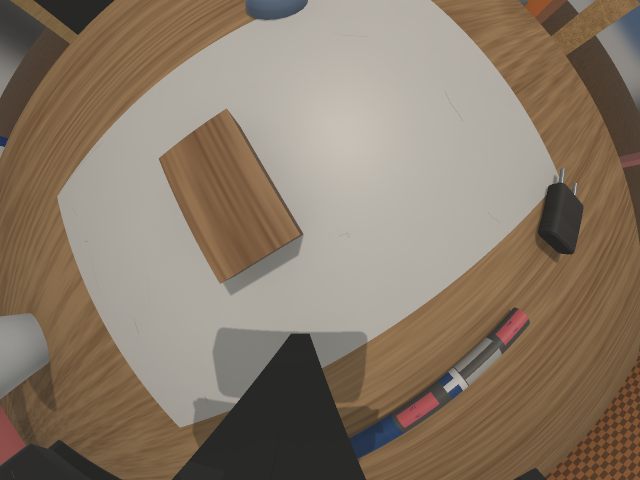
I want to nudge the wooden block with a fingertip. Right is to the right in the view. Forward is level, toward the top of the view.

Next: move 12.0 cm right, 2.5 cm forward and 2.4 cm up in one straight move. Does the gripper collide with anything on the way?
No

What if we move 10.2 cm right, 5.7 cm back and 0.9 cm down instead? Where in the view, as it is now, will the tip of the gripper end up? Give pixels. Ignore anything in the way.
(460, 399)

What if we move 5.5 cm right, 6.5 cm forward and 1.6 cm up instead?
(430, 202)
